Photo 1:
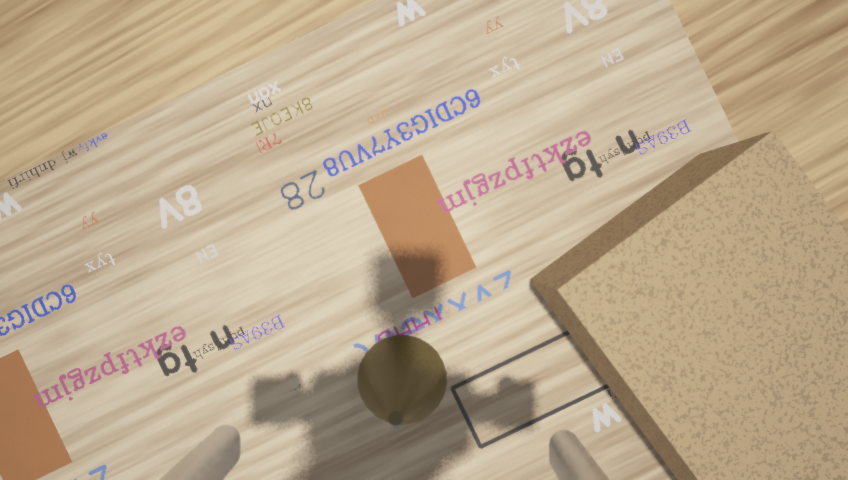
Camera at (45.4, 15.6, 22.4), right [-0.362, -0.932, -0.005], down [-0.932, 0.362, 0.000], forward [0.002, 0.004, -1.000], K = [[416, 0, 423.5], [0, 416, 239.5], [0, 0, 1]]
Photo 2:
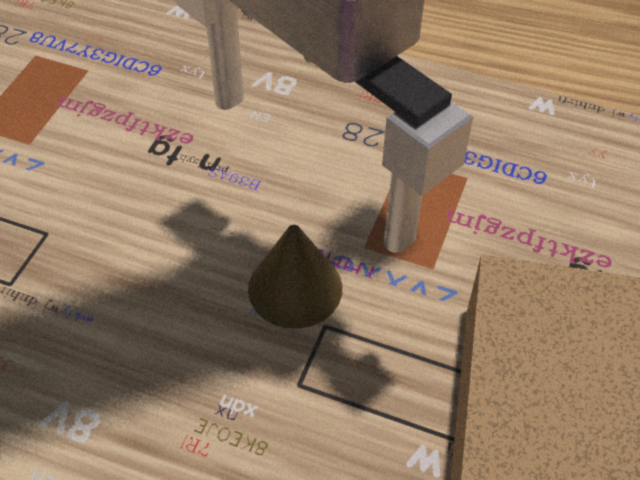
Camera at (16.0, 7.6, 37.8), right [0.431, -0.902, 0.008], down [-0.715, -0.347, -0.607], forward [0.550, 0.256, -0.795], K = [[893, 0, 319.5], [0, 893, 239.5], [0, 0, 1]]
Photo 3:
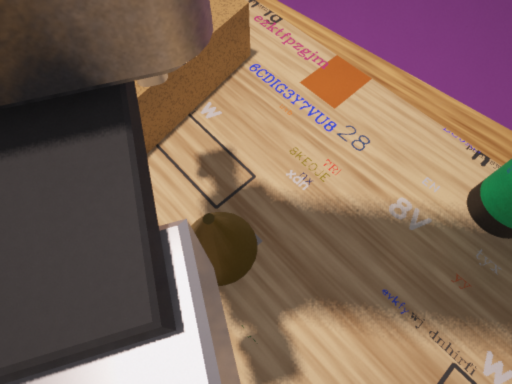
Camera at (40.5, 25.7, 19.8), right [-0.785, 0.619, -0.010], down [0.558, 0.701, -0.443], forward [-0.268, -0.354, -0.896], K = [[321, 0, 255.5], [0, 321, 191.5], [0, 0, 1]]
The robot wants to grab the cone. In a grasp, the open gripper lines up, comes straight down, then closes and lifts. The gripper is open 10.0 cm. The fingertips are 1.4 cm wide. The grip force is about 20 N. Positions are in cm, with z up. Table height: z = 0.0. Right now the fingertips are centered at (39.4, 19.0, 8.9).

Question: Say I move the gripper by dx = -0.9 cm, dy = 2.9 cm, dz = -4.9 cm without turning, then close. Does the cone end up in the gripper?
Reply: No

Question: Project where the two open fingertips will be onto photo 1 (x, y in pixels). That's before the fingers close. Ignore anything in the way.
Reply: (236, 434) and (461, 437)

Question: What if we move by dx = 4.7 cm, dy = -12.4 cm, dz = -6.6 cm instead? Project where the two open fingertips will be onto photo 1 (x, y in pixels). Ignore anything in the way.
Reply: (505, 195) and (712, 198)

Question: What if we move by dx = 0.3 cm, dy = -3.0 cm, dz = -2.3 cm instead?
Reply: (338, 381) and (601, 385)

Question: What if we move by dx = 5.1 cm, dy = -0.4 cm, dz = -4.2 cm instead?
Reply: (249, 281) and (484, 284)

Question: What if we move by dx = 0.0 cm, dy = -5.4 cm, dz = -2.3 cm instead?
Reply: (400, 364) and (663, 368)

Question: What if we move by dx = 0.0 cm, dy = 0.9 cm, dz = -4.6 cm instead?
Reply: (269, 400) and (498, 404)

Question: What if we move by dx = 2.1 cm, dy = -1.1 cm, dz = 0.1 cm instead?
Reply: (249, 374) and (558, 378)
